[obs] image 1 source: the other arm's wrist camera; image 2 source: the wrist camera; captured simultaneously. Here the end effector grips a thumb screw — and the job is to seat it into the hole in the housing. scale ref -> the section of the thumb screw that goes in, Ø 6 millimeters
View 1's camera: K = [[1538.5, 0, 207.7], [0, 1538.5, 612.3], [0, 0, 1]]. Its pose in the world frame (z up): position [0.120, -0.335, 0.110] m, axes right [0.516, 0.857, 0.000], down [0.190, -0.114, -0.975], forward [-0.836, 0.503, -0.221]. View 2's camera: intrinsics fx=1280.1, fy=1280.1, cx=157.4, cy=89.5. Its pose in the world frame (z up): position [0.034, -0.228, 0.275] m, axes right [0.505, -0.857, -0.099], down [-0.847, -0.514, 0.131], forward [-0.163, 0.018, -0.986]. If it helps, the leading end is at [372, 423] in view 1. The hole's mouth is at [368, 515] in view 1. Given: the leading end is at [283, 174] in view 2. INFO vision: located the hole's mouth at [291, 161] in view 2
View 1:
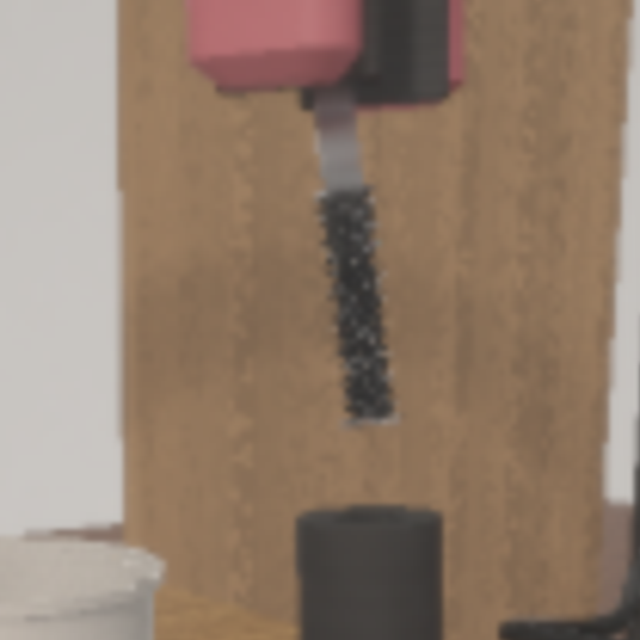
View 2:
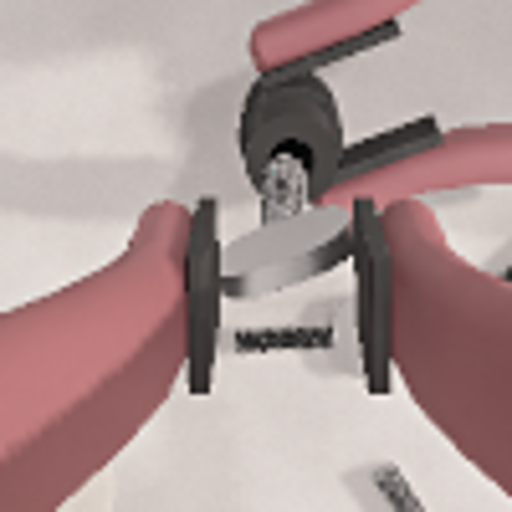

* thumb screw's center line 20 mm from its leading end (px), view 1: [346, 209]
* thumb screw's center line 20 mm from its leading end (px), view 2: [284, 228]
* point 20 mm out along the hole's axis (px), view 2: [293, 193]
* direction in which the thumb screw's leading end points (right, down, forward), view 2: [0.09, -0.28, 0.96]
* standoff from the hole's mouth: 8.7 mm
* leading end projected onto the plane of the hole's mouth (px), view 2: [283, 161]
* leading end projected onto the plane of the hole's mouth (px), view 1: [372, 513]
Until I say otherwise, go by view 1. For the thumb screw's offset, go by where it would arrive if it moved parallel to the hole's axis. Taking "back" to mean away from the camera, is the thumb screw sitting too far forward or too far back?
too far back
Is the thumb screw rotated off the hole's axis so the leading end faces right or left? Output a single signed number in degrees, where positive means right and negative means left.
6
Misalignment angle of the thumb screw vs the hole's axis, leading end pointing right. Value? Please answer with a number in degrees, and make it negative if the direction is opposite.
6
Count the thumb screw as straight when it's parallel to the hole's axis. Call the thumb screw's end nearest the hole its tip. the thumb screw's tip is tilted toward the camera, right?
yes
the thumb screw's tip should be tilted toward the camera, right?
no
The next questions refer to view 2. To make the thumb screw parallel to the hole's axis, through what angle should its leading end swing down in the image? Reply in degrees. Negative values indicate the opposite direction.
7
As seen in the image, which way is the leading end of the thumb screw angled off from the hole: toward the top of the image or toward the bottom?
top
